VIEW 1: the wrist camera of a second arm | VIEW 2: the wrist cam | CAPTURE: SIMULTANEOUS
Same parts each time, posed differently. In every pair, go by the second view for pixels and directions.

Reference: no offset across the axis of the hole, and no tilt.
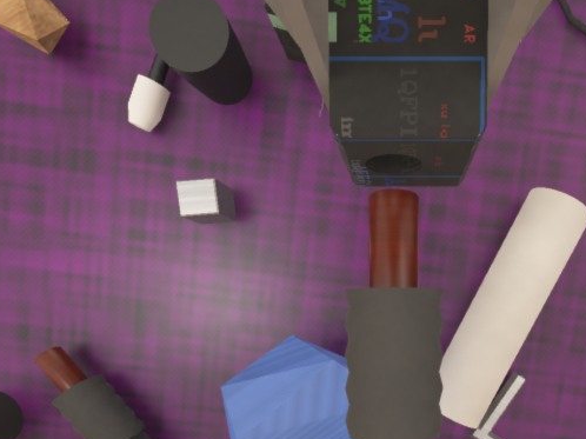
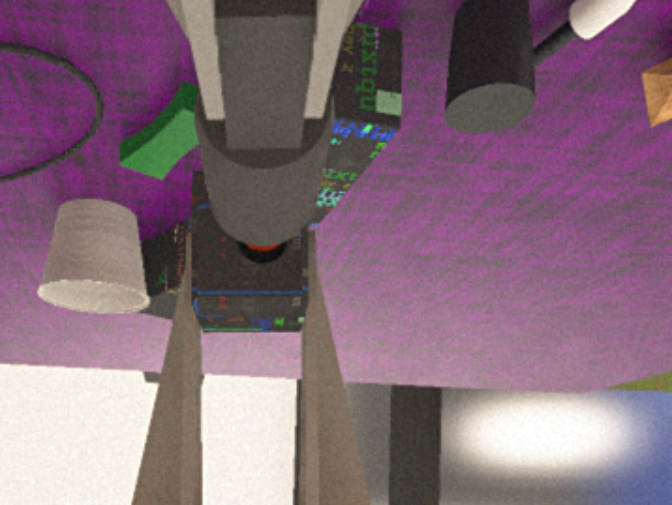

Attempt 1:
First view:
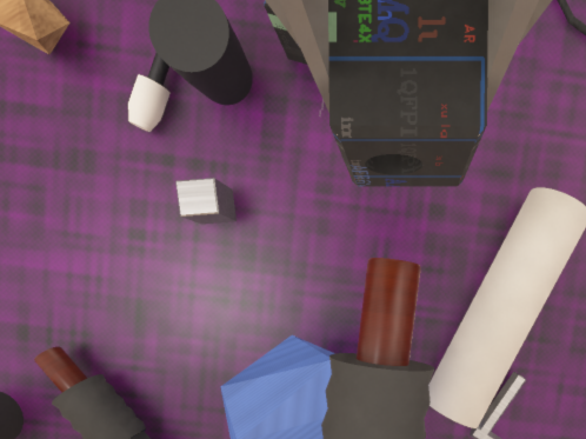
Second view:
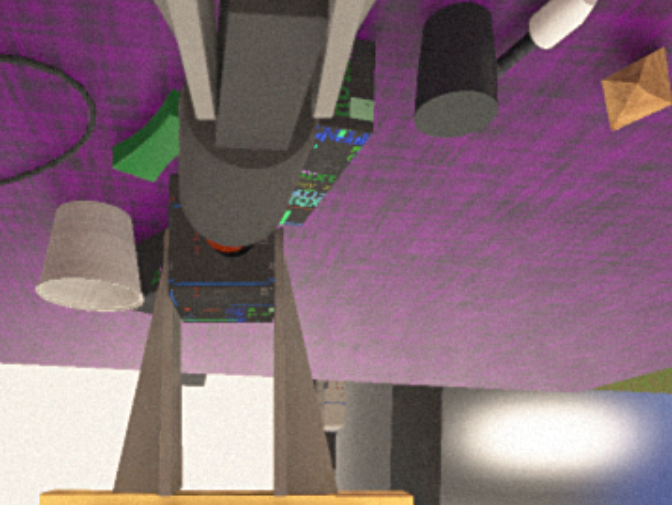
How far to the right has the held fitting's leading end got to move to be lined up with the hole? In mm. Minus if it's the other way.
+1.3
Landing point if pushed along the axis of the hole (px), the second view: (231, 258)

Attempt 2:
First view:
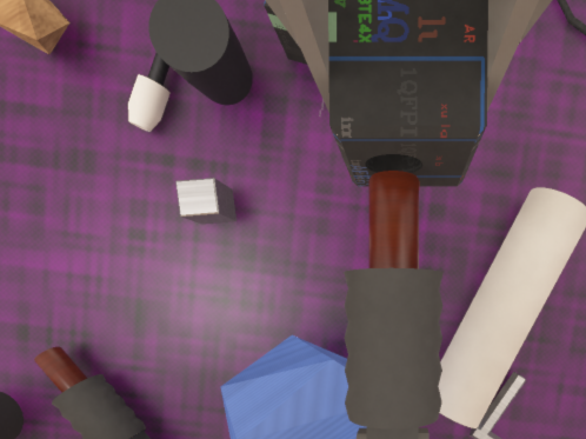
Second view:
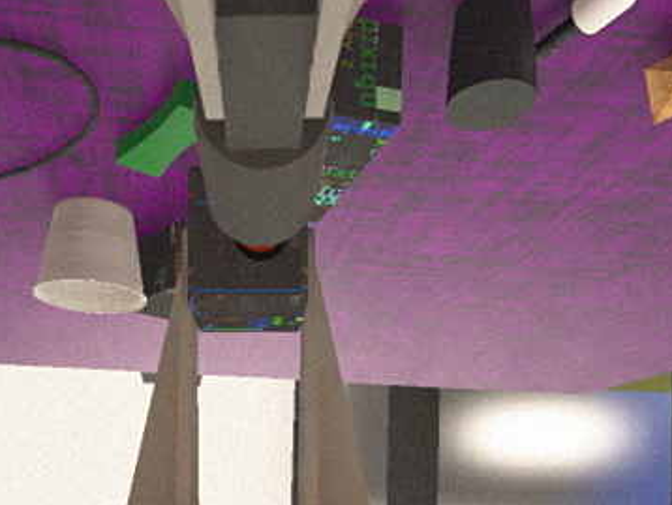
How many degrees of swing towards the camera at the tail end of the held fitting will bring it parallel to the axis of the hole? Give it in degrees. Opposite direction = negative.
0
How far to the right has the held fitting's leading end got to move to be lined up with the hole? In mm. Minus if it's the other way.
0.0
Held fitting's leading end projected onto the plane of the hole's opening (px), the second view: (260, 232)
